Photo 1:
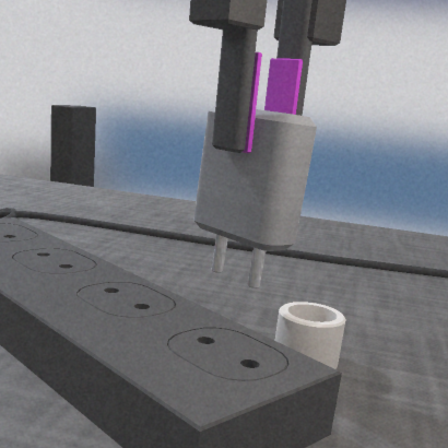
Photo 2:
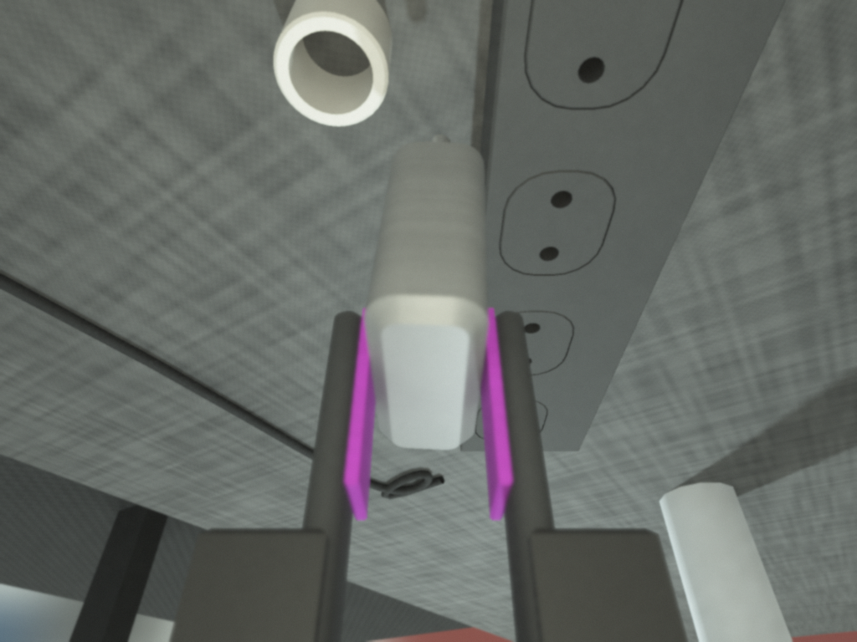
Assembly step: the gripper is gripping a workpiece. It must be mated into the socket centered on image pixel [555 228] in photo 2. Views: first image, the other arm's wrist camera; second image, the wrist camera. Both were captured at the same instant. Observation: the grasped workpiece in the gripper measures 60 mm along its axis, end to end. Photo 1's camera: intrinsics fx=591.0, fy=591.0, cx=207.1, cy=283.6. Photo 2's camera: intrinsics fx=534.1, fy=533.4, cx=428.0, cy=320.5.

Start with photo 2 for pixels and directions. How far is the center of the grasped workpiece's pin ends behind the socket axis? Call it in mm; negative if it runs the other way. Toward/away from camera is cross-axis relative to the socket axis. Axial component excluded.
-28.4

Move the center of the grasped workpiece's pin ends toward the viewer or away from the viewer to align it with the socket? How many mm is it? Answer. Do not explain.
away, 28.4 mm

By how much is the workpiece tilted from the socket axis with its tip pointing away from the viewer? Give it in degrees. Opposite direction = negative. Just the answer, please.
1.3

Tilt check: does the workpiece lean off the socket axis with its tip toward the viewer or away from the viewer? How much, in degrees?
away, 1.3 degrees

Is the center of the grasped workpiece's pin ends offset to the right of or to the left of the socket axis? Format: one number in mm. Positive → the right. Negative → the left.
-26.5

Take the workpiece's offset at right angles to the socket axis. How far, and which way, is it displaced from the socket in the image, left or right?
26.5 mm left

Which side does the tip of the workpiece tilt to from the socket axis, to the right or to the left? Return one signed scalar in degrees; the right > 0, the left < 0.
2.8
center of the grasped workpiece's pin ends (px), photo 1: (234, 278)
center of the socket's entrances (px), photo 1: (126, 298)
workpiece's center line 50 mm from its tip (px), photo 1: (256, 139)
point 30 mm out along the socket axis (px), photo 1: (130, 216)
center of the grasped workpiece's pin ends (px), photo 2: (440, 179)
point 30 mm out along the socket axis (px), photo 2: (574, 309)
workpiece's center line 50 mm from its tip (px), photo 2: (428, 348)
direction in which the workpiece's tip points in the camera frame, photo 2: [0.05, -0.75, 0.66]
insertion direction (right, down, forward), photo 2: [0.00, -0.76, 0.65]
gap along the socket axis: 9.2 mm
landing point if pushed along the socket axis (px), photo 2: (439, 157)
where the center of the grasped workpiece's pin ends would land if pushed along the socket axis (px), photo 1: (232, 302)

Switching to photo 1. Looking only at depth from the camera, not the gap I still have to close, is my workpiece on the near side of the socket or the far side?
It's on the far side.

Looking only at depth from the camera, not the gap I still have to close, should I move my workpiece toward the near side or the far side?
Toward the near side.
